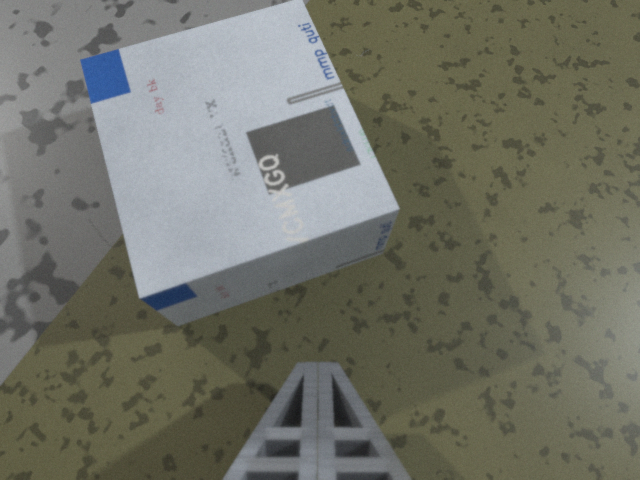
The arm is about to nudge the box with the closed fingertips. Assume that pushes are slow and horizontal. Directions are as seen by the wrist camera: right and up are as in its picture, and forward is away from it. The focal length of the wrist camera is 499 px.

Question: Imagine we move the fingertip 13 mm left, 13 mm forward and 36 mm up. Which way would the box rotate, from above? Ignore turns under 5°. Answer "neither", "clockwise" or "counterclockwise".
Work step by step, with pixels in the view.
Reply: The push goes from [317, 383] to [263, 220].
In the view, it goes mostly up.
The center of mass is at [239, 161]. Projected to the push's height, it's at [241, 167].
The push's line passes through the center of mass.
Pushing up, through the center of mass, slides it with almost no turn.
Answer: neither
